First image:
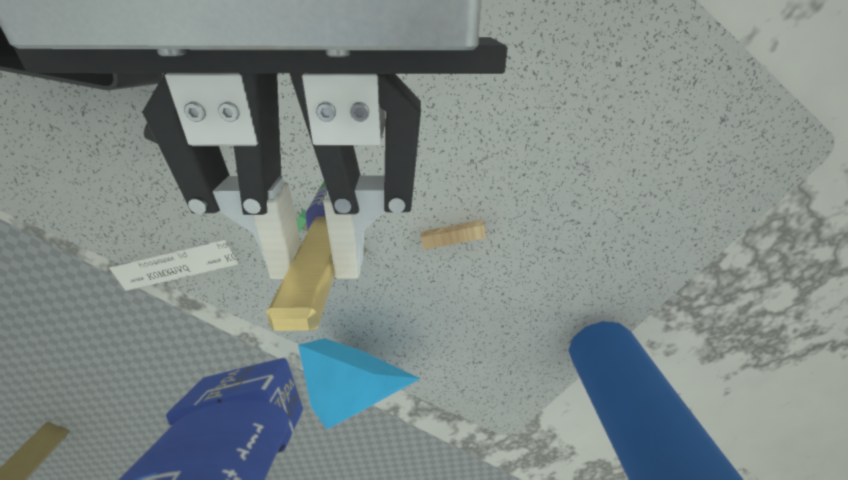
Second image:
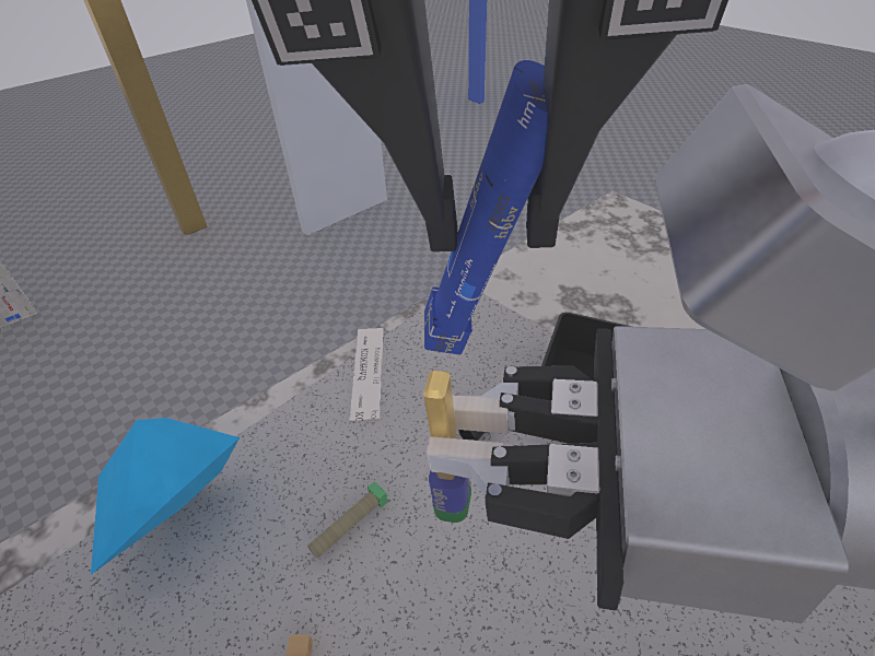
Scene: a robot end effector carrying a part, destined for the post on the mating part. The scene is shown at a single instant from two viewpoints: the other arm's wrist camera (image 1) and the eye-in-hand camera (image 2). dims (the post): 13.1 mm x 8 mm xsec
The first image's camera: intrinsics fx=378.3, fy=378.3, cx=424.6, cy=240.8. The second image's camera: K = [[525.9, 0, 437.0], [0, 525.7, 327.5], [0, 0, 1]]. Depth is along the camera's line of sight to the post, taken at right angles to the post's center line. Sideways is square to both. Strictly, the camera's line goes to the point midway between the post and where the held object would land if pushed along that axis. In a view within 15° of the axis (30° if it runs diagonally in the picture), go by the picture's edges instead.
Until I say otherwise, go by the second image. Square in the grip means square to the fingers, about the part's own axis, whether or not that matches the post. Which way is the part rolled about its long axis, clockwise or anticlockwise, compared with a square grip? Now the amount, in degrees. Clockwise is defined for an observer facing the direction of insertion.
anticlockwise, 5 degrees
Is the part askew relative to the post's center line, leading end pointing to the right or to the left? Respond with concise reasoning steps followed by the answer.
Leading end at [442, 332]
50 mm back along its center line: [493, 206]
If it were straight, that would be at [426, 192]
The difference has a component of 63.8 px to the right
At about 3.89 px/mm, that's 63.8 / 3.89 = 16.4 mm
Its rear end leans asin(16.4 / 50) = 19° that way, so its leading end points to the left
Answer: left
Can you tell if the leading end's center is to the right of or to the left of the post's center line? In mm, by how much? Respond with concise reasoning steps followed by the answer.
Leading end at [442, 332], post at [436, 380]
Gap along the axis ≈ 24.7 mm
Pushed straight on, it lands at [448, 382]
Its miss has a component of 11.5 px to the right
Scale that way ≈ 2.8 px/mm
Offset = 11.5 / 2.8 = 4.1 mm
Answer: right, 4.1 mm
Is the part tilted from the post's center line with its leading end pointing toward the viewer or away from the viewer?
away
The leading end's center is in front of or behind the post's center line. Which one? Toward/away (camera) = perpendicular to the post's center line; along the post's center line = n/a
in front
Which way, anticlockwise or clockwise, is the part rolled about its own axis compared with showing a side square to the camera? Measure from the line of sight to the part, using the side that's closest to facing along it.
anticlockwise
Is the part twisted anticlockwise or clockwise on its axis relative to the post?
anticlockwise
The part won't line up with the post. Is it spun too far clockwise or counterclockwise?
It's spun 13° too far counterclockwise.
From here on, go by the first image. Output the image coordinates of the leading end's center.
[253, 394]
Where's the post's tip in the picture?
[290, 324]
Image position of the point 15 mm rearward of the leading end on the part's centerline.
[215, 447]
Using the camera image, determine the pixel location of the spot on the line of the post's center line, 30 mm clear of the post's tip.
[245, 433]
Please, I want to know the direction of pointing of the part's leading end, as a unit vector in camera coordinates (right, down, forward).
[-0.04, -0.17, 0.98]
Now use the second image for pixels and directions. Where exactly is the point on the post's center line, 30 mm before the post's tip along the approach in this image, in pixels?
[427, 318]
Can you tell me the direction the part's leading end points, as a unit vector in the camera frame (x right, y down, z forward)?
[-0.25, 0.65, 0.72]
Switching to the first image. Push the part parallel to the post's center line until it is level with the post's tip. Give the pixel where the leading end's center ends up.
[289, 311]
